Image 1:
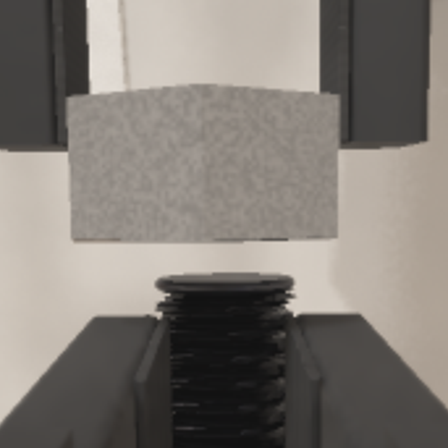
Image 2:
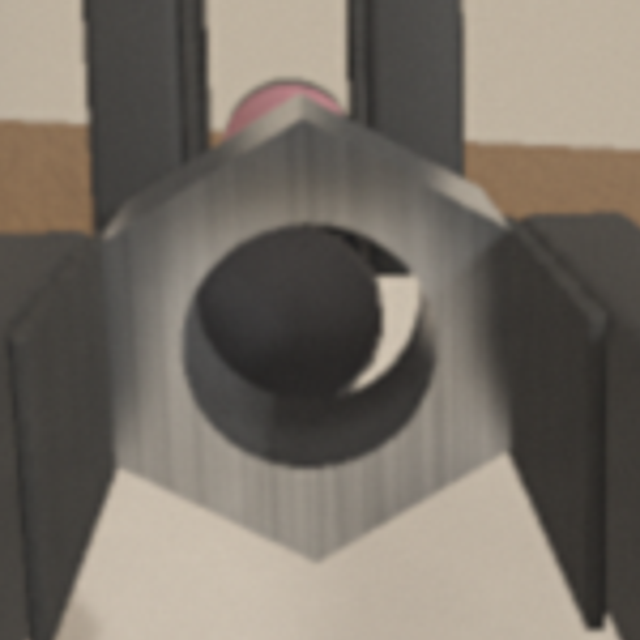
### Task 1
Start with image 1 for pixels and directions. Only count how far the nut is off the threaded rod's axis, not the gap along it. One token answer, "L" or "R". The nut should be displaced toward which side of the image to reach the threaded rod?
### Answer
R
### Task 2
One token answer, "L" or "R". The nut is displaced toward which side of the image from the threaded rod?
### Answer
L
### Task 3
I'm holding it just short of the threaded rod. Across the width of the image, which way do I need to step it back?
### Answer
To the right.
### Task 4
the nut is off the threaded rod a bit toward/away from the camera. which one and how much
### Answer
toward, 5 mm
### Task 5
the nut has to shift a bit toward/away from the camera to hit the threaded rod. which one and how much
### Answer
away, 5 mm
